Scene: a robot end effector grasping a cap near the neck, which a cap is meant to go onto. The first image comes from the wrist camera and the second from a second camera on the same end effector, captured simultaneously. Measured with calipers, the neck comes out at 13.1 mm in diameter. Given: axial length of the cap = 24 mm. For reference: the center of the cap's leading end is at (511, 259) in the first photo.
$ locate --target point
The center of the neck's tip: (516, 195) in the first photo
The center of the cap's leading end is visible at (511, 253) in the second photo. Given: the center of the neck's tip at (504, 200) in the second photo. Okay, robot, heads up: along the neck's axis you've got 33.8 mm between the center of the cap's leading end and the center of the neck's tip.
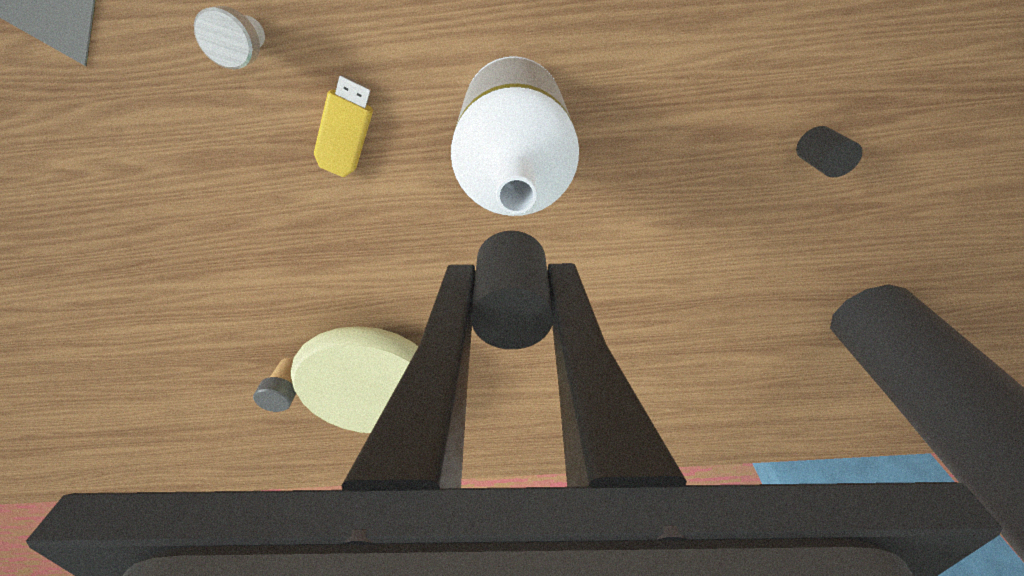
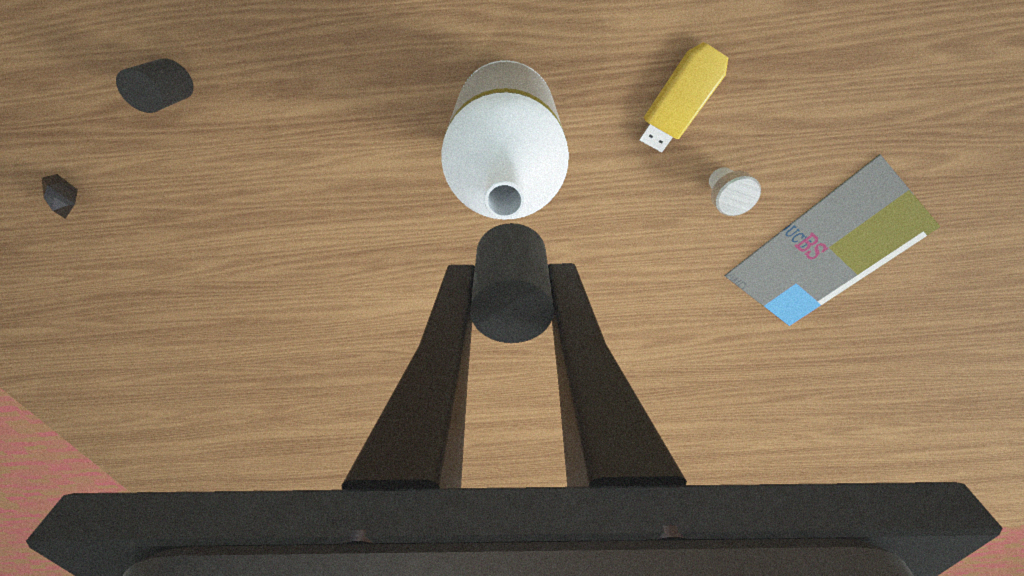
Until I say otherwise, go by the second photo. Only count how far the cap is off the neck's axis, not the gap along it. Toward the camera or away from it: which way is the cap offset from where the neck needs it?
Toward
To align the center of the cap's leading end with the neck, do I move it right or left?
Left
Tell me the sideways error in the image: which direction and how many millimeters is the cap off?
Right, 1.9 mm
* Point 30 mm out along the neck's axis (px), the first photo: (518, 246)
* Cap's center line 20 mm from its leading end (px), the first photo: (511, 310)
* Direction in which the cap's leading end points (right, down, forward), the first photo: [-0.01, -0.61, 0.79]
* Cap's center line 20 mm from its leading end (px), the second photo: (511, 302)
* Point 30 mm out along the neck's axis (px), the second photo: (503, 251)
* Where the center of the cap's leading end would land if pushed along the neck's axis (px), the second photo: (510, 195)
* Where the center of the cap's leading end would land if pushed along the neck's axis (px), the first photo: (510, 201)
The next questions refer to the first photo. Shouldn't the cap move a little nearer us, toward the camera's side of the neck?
Yes
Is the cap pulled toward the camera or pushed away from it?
pushed
